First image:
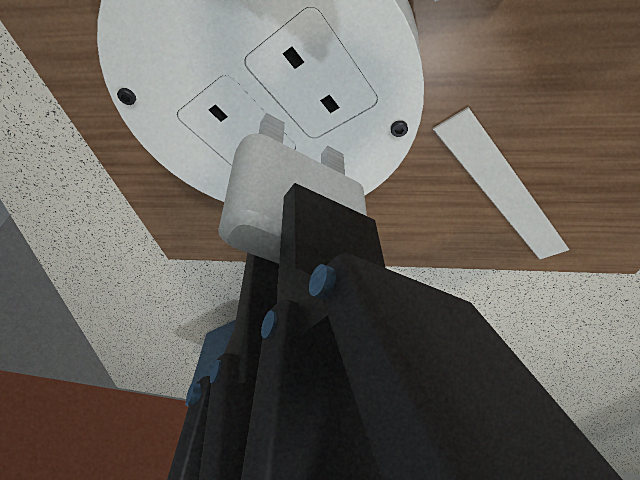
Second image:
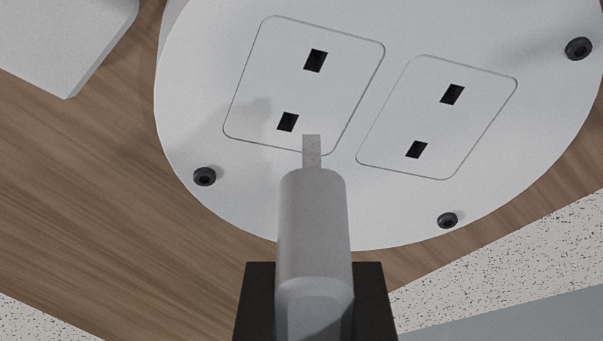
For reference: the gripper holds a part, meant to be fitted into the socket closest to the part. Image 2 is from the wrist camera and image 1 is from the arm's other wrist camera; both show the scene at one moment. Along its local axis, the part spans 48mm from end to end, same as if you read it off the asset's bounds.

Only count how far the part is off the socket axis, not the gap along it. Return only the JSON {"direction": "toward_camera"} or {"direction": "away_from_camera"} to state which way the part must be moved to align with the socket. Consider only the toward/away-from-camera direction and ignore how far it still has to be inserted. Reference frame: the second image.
{"direction": "away_from_camera"}
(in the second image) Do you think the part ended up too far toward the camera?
Yes
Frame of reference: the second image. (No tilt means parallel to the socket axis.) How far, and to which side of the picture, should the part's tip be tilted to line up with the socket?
5° to the left
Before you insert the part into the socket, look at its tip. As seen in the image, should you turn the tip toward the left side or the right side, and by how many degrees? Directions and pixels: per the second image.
The left side, 5 degrees
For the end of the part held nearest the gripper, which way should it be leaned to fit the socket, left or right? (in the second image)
right
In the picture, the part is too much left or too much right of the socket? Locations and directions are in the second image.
Too much left
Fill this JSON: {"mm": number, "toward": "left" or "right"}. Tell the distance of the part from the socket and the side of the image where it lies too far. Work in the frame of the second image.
{"mm": 1, "toward": "left"}
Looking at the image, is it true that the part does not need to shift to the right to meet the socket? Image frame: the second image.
No
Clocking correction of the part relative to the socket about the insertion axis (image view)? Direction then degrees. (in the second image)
CW 20 deg
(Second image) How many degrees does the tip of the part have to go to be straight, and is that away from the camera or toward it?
5°, toward the camera
